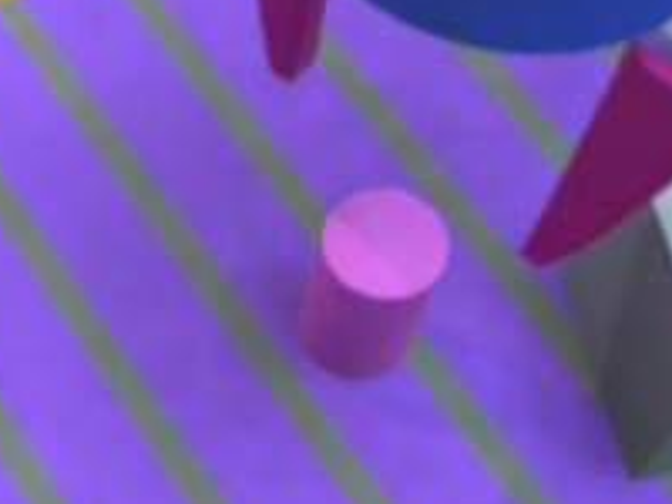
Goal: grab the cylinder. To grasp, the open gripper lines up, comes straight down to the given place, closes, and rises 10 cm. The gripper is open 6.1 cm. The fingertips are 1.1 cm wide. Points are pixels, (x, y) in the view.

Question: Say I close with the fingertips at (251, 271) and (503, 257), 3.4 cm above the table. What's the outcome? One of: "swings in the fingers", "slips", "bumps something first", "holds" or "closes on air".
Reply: holds
